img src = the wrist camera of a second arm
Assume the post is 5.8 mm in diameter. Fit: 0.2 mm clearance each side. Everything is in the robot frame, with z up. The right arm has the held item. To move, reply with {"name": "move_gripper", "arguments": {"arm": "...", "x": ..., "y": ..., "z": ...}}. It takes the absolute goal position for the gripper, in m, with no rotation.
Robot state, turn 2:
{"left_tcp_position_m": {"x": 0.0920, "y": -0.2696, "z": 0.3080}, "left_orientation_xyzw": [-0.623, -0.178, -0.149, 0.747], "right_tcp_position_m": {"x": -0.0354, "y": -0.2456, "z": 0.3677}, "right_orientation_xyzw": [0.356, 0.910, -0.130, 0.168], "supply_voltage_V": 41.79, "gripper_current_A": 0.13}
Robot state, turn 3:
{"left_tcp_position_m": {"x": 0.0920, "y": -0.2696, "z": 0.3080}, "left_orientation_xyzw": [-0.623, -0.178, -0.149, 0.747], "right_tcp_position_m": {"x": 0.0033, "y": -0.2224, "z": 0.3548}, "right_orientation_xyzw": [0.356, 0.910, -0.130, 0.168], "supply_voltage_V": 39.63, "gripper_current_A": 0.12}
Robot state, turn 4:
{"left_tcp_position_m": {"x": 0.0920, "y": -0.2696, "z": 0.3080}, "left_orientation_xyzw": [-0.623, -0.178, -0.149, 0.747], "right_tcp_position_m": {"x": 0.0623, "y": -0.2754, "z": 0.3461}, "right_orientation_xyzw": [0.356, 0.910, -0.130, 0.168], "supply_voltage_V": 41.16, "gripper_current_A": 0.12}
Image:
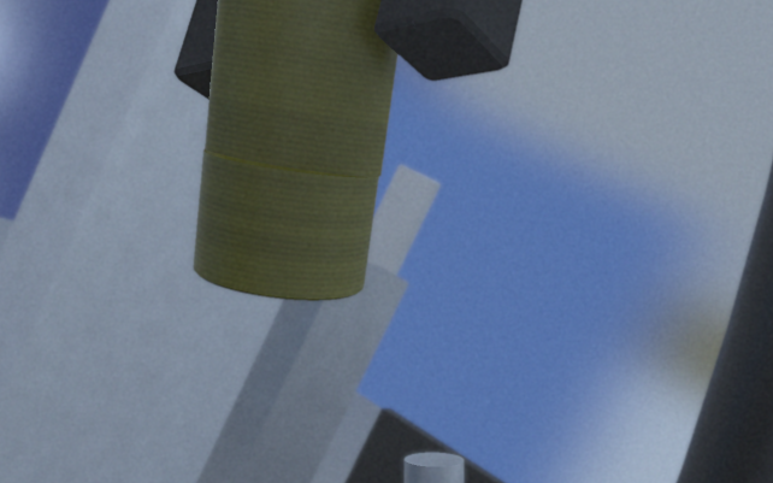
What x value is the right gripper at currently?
0.0623
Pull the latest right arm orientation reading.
[0.356, 0.910, -0.130, 0.168]
